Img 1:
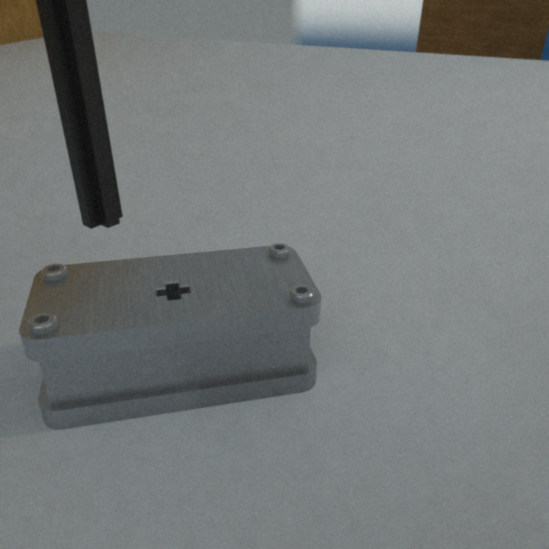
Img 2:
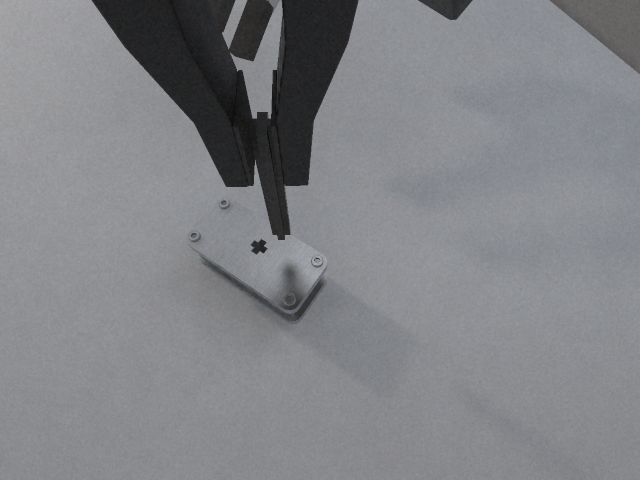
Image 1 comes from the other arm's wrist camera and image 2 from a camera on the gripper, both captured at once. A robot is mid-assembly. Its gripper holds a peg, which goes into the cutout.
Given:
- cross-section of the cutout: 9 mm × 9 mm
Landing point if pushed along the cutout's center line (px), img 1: (116, 307)
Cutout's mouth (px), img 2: (259, 246)

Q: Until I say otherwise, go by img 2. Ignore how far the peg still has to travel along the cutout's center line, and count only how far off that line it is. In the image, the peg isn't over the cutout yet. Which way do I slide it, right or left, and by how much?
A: Left, 13.3 mm

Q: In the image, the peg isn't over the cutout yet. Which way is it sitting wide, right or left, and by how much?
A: Right, 13.3 mm
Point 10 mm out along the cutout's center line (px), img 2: (256, 238)
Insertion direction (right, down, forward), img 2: [0.01, 0.44, 0.90]
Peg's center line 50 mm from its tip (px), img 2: (270, 171)
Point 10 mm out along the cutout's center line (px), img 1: (170, 258)

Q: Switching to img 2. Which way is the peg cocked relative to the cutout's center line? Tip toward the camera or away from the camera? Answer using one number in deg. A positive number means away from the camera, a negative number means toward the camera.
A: 1

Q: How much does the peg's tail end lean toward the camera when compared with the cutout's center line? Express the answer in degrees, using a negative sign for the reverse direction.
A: 1

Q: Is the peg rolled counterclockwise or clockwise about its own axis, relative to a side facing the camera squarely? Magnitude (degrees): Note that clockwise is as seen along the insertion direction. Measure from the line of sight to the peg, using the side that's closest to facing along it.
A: Clockwise, 10°
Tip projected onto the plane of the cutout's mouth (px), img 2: (286, 252)
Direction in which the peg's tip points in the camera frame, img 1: [0.01, 0.86, 0.50]
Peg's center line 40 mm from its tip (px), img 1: (68, 38)
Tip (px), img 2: (281, 231)
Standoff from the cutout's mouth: 24.6 mm

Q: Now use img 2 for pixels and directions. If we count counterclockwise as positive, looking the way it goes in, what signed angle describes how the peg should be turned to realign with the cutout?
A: -36°

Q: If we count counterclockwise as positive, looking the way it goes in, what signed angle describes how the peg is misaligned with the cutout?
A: 36°

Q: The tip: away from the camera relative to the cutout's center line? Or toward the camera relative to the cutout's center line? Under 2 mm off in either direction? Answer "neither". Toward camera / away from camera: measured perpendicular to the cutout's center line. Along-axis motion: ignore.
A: Toward
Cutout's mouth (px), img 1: (173, 290)
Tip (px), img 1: (103, 220)
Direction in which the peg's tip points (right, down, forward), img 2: [-0.01, 0.43, 0.90]

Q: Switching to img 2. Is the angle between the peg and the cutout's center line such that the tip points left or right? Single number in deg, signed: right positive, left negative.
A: -1

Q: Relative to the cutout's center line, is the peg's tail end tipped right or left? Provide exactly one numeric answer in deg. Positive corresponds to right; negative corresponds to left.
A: 1
